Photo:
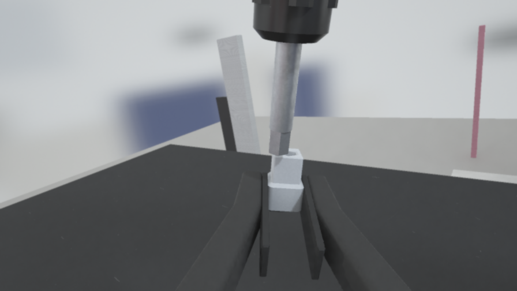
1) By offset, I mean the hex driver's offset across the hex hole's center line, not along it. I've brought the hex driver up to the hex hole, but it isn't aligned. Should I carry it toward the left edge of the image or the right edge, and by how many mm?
The right edge, 3.6 mm
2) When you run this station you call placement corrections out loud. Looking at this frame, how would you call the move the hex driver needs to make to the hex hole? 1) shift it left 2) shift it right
2
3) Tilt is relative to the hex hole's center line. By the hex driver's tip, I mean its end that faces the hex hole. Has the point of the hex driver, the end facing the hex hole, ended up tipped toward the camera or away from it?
Away from it
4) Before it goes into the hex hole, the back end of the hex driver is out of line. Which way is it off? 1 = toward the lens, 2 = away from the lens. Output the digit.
1
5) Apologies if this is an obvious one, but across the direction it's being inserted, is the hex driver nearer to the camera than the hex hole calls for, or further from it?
nearer
